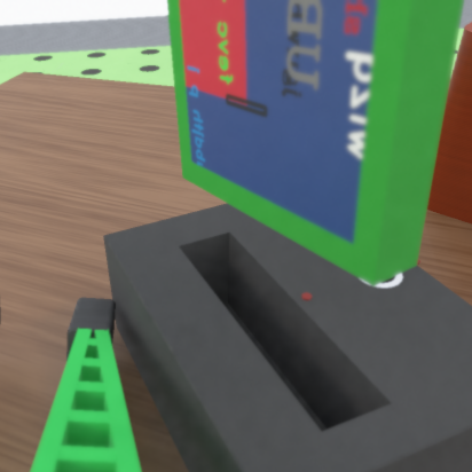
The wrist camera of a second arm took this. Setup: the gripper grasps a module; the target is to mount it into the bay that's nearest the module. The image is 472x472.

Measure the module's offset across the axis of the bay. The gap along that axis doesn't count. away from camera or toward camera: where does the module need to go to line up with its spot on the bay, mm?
toward camera, 3.7 mm

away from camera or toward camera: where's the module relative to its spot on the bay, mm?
away from camera, 3.7 mm

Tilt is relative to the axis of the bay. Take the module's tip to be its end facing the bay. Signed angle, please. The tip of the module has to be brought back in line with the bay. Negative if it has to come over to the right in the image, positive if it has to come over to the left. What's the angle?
3.8°

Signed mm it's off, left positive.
-0.7 mm

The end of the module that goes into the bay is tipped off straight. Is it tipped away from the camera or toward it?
toward

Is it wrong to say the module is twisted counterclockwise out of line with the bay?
No
